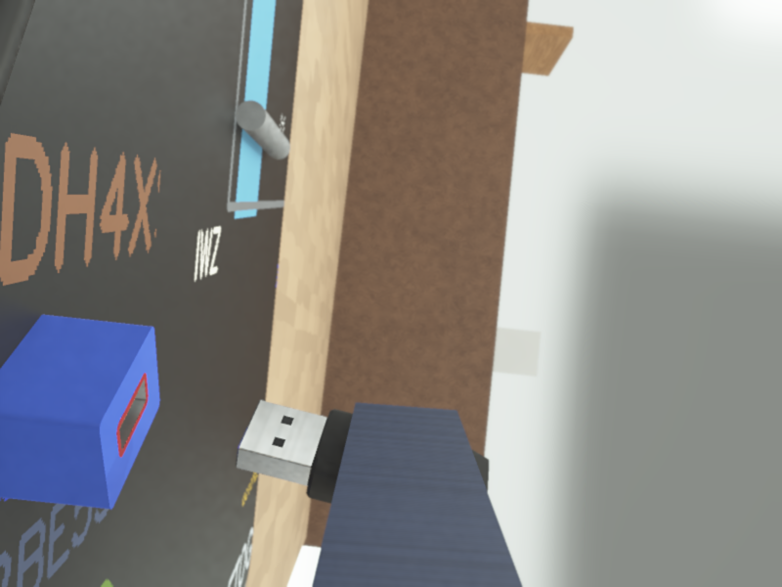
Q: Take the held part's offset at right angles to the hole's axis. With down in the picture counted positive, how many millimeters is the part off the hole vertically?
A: 1 mm

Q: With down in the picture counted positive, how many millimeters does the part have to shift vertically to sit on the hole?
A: -1 mm

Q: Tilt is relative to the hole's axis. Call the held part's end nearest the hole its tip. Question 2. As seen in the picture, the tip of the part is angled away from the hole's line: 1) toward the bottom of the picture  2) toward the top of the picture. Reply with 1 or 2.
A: 2

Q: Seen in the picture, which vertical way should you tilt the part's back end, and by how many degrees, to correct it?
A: Up, 8°

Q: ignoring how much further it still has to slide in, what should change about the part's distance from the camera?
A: make it closer

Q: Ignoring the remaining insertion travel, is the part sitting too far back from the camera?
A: Yes.
